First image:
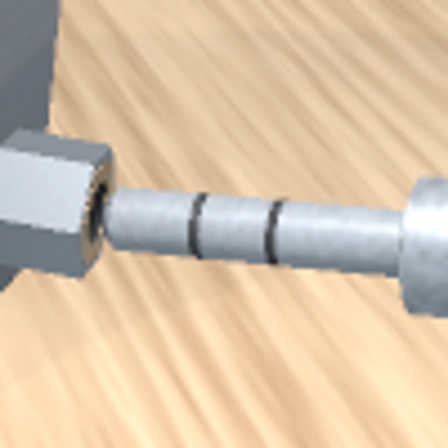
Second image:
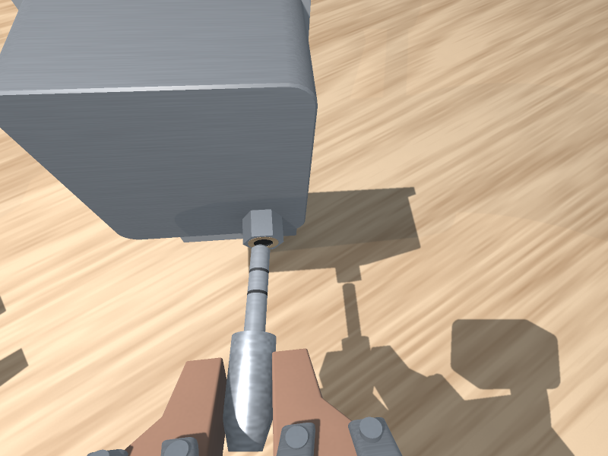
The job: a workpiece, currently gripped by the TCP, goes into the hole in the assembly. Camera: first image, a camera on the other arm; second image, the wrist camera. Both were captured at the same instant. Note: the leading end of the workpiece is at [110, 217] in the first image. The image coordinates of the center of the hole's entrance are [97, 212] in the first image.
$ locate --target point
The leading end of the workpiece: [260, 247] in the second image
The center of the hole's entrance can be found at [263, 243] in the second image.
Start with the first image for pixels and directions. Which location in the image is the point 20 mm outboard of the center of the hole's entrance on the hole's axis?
[298, 250]
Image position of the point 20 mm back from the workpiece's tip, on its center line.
[311, 236]
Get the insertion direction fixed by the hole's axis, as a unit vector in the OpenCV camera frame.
[-0.90, -0.18, 0.38]
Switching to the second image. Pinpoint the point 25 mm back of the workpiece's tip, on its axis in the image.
[255, 320]
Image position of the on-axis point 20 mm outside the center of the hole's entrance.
[265, 300]
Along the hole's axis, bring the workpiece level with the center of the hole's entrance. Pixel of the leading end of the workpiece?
[260, 243]
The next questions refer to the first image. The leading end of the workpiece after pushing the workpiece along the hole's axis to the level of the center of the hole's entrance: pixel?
[94, 214]
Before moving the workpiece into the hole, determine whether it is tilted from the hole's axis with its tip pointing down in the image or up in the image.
Down
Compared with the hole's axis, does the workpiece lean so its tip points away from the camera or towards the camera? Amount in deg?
8° away
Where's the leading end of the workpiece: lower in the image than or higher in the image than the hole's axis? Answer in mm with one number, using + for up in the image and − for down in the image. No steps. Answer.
-0.3
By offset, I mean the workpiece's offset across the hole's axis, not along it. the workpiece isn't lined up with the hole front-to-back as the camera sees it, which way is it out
forward, toward the camera
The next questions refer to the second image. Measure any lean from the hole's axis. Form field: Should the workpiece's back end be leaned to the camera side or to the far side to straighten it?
The back end should be leaned 7° to the far side.
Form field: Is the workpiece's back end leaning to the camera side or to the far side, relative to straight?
The back end leans 7° to the camera side.
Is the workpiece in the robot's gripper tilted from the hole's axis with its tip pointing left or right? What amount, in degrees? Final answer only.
6° right
